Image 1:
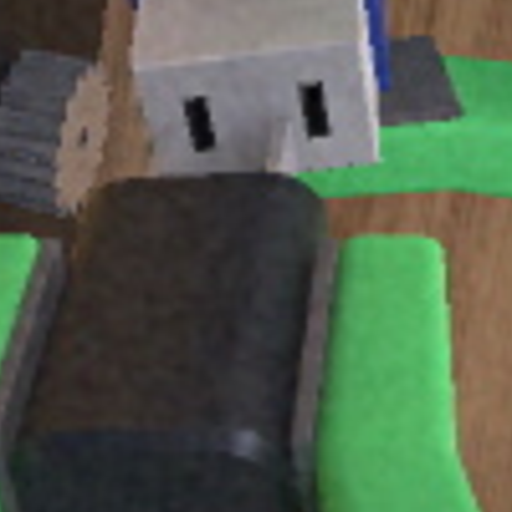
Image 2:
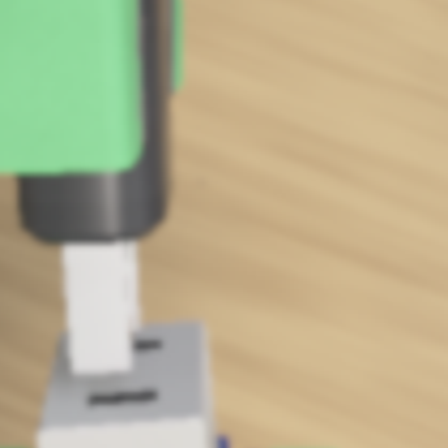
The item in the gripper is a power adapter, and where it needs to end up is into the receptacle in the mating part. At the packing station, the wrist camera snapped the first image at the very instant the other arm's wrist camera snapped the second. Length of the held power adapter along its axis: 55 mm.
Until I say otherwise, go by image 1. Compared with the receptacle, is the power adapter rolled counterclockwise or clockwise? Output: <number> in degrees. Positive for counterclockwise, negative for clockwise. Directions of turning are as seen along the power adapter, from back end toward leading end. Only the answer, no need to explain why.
-1

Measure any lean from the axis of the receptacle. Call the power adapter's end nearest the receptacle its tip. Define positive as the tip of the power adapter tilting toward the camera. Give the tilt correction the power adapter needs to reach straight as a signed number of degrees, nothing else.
2

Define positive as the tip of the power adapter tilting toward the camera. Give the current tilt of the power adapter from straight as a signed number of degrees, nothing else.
-2

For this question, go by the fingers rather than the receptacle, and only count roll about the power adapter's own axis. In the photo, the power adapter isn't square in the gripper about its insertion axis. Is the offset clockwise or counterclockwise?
Counterclockwise

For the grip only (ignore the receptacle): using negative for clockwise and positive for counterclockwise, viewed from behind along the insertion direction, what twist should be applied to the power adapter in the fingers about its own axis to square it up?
-3°

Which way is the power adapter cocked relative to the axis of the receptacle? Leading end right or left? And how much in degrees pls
6° right

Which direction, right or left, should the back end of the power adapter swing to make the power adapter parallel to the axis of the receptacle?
right

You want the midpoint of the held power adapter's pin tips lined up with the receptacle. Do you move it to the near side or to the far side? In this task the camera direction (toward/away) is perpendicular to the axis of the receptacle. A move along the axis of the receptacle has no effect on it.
near side

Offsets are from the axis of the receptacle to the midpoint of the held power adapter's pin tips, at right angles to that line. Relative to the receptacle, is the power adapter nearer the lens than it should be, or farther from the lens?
Farther

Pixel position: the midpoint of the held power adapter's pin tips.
(229, 141)

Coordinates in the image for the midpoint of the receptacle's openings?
(256, 117)

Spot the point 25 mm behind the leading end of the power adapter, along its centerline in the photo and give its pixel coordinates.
(196, 286)

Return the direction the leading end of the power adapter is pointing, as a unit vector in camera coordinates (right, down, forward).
[0.02, -0.61, 0.80]

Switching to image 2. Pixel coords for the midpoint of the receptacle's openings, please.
(125, 371)

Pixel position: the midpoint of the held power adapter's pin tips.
(107, 352)

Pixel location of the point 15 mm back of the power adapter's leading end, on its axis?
(100, 220)

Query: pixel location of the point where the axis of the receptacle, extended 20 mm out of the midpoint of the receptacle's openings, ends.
(106, 197)

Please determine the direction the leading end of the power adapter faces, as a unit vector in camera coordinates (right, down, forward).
[-0.01, 0.93, 0.37]

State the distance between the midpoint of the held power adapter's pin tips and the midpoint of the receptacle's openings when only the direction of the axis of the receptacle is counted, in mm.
0.9

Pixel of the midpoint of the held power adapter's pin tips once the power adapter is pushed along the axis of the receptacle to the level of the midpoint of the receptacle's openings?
(108, 359)

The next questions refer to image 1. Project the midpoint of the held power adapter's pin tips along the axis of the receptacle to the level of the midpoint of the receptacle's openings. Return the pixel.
(230, 136)
